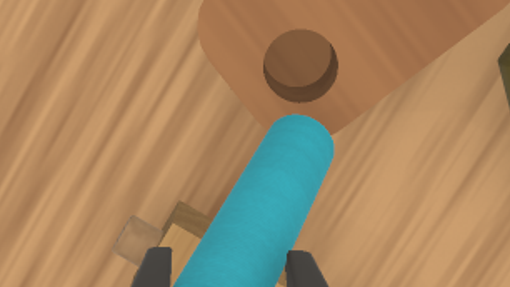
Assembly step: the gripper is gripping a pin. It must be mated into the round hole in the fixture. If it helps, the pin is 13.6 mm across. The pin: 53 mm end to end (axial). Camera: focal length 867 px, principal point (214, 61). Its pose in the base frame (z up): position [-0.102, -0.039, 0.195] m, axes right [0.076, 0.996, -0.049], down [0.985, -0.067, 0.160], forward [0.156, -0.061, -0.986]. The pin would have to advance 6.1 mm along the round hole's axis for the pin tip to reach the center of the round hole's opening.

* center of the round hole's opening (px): (300, 66)
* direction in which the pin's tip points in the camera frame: [0.34, -0.40, 0.85]
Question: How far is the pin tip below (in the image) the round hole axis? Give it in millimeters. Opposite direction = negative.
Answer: 14.6
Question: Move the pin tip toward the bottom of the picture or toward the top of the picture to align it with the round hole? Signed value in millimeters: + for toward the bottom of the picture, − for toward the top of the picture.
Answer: -14.6
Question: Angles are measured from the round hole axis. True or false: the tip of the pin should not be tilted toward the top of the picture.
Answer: True
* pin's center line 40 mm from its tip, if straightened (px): (313, 214)
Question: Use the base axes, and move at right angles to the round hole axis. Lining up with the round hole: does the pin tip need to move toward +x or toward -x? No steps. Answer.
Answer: -x
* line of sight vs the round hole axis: 10°
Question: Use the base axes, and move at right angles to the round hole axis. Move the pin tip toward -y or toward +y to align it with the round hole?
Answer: +y
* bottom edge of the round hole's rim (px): (299, 102)
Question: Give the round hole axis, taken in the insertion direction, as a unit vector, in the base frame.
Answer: [0.00, 0.00, -1.00]
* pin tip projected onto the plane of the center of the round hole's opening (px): (298, 137)
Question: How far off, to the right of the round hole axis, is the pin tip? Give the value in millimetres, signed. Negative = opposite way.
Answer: -0.1
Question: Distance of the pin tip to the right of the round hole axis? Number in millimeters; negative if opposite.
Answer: -0.1
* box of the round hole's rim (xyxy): [263, 29, 338, 102]
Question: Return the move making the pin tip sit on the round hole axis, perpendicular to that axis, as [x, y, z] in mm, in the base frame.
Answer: [-14.6, 1.2, 0.0]
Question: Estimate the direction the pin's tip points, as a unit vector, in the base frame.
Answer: [-0.23, 0.31, -0.92]
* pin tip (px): (300, 145)
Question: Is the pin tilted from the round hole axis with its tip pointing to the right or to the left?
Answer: right
